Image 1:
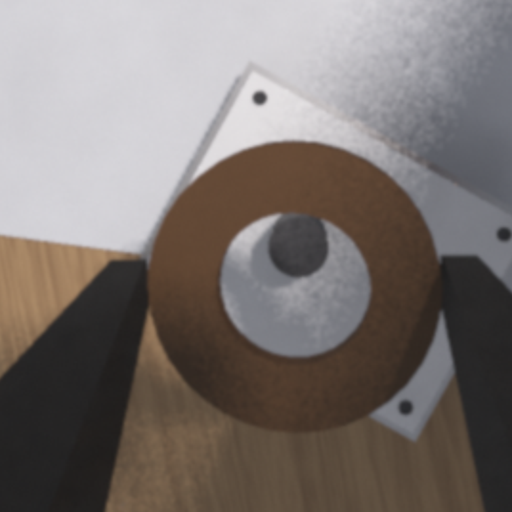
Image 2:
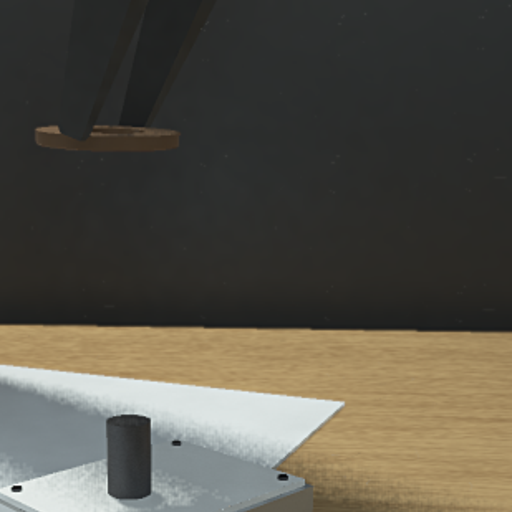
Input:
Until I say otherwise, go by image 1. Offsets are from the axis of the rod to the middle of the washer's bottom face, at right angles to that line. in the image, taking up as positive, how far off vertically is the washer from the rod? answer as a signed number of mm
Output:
+6 mm
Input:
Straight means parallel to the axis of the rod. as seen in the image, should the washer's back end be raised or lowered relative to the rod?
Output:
it should be raised.
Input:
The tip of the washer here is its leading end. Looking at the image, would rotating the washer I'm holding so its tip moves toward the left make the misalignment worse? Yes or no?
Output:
No
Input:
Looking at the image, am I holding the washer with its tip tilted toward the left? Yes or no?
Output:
No
